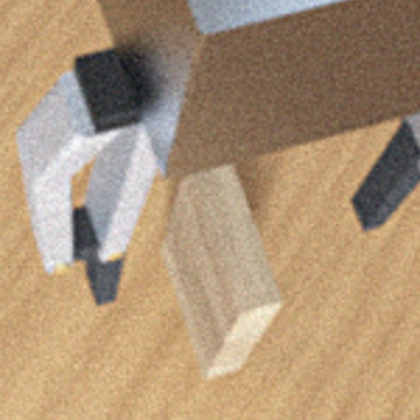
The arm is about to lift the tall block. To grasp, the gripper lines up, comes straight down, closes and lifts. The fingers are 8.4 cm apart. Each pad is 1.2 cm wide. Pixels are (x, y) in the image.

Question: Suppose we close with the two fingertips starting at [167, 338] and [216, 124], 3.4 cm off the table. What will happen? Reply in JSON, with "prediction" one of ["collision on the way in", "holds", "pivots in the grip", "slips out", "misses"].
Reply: {"prediction": "slips out"}
